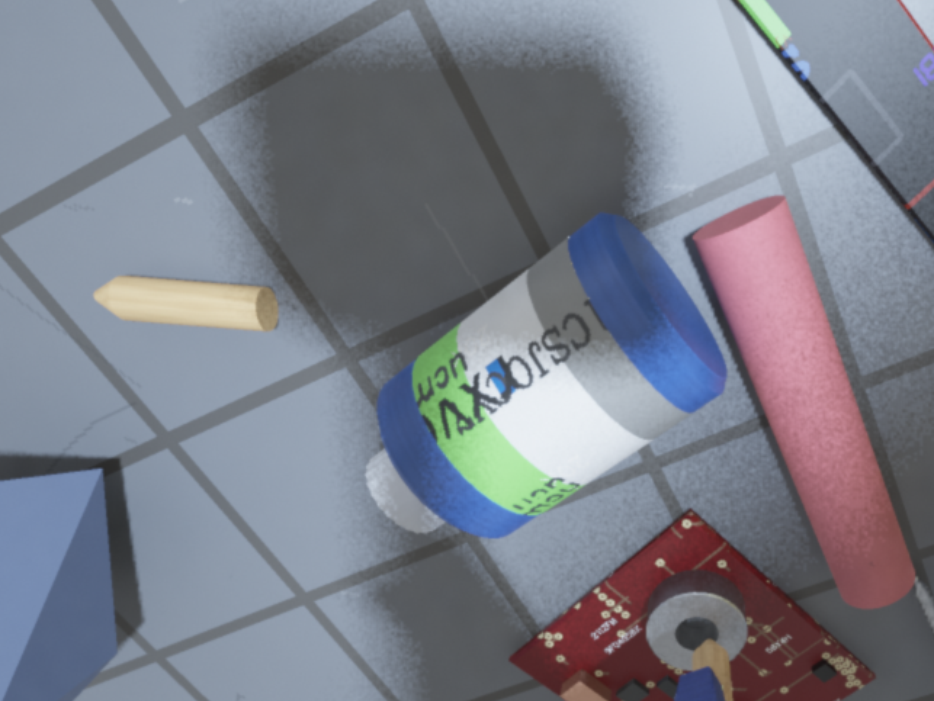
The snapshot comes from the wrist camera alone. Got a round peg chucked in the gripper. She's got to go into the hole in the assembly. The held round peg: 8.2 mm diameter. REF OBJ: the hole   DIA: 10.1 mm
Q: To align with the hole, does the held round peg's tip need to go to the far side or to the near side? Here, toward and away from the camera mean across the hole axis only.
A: near side
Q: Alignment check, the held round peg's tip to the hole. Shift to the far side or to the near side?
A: near side
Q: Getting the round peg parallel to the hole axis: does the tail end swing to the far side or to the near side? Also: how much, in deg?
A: near side, 2°
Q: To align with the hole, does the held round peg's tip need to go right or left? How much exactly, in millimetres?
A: left, 3 mm
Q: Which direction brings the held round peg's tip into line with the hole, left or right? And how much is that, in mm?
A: left, 3 mm
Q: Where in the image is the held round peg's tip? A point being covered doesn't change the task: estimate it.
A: (709, 642)
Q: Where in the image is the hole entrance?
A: (696, 634)
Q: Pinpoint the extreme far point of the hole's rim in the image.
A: (697, 650)
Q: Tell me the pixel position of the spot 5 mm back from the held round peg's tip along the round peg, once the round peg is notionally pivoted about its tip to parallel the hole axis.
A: (710, 657)
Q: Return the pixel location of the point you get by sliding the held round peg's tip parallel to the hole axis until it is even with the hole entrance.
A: (709, 638)
